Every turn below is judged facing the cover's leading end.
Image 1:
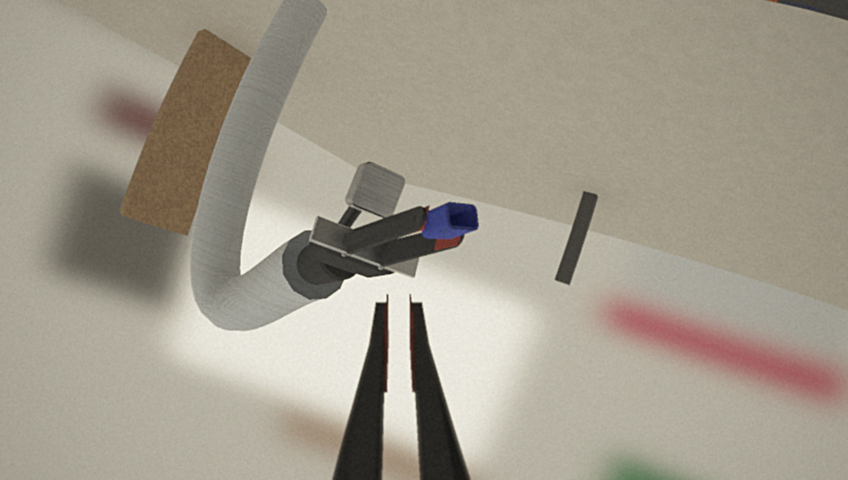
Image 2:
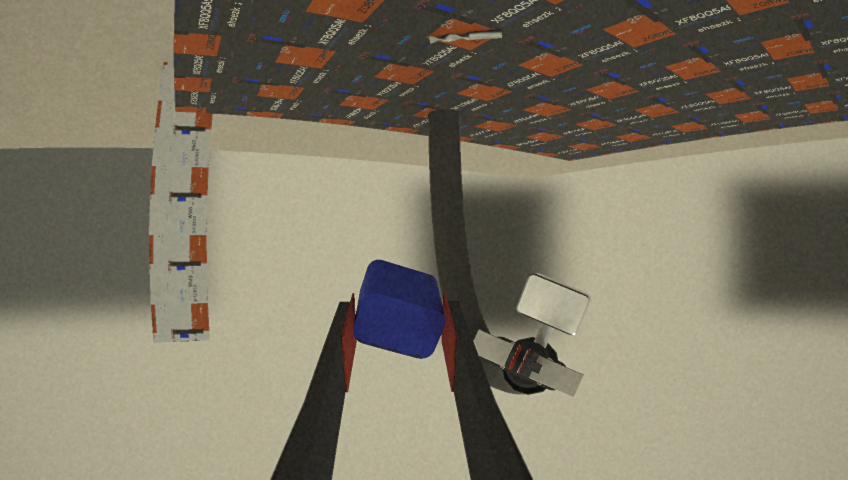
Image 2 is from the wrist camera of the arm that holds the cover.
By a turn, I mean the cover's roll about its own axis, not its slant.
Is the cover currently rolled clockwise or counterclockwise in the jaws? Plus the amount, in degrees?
Counterclockwise, 18.2°
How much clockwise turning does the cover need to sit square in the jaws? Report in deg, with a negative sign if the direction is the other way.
+18.2
